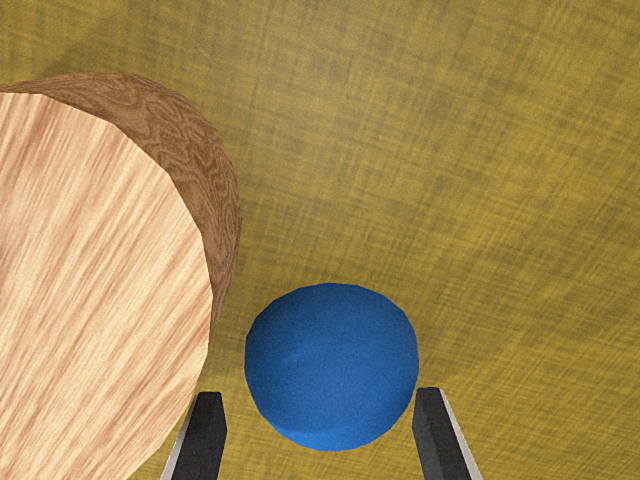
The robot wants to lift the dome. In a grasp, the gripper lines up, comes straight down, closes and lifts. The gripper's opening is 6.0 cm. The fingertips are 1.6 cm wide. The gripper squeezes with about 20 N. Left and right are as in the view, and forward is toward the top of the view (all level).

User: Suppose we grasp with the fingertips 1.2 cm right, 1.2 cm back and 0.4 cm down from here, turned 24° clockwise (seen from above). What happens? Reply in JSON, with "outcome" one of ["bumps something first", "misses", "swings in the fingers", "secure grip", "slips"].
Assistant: {"outcome": "bumps something first"}
